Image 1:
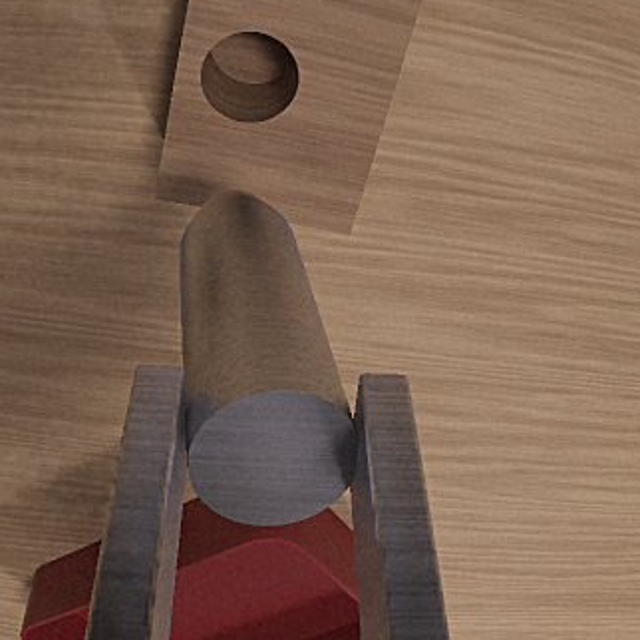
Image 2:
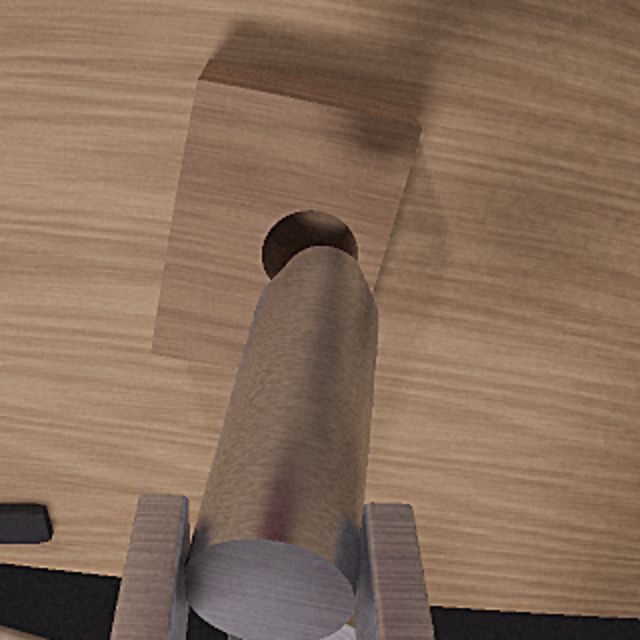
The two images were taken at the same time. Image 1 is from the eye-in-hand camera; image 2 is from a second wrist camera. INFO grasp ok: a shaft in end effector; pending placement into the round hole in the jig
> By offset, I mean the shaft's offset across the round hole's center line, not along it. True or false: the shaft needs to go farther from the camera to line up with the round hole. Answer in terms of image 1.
False
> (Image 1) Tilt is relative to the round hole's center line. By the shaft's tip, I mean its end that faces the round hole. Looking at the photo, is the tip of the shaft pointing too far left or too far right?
It's pointing too far left.
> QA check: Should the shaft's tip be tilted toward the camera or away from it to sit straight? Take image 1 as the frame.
The tip should be tilted 8° toward the camera.
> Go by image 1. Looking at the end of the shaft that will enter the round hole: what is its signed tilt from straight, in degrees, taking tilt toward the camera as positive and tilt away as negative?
-8°
